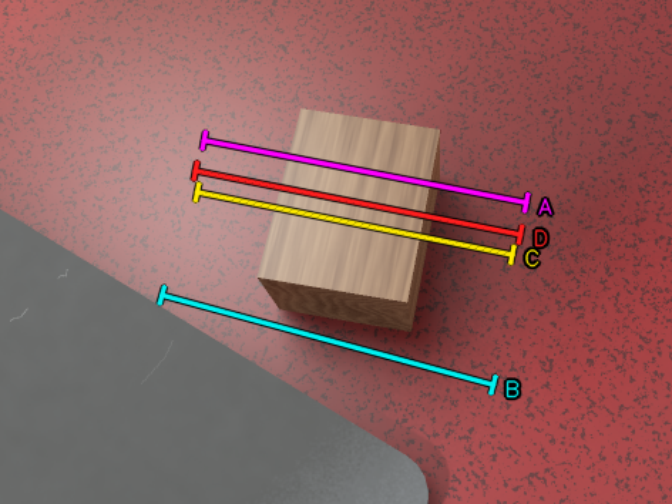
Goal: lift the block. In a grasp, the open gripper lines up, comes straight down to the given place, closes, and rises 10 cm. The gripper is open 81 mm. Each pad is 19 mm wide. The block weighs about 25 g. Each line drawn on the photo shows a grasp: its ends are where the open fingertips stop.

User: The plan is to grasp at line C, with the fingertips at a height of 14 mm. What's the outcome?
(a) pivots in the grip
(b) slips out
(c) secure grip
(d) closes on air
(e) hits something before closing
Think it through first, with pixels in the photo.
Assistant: Open fingertips: (197, 192) and (512, 254)
Way in: clear.
The fingers overlap it by 15 mm from their tips.
Width at the pads: 34 mm
Once gripped, the pads press on it head-on.
Weight: about 25 g
Center of mass: (357, 222), 0 mm horizontally from the middle of where it's gripped
The pads can hold that.
Answer: c
